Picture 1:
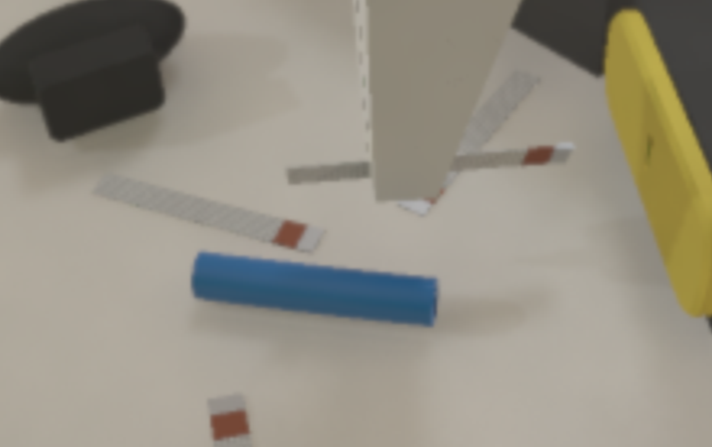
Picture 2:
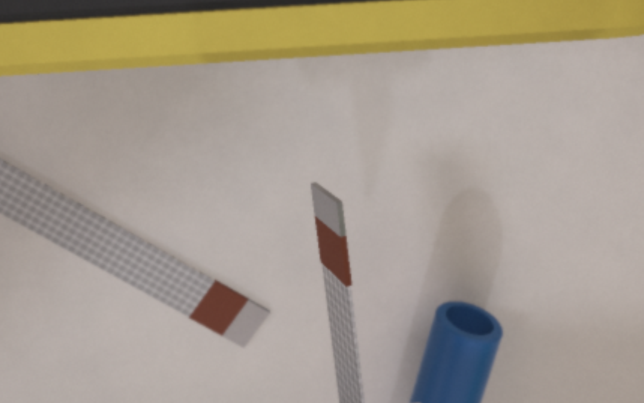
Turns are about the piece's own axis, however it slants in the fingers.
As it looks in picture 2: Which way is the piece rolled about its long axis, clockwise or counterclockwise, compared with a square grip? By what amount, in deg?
Counterclockwise, 21°
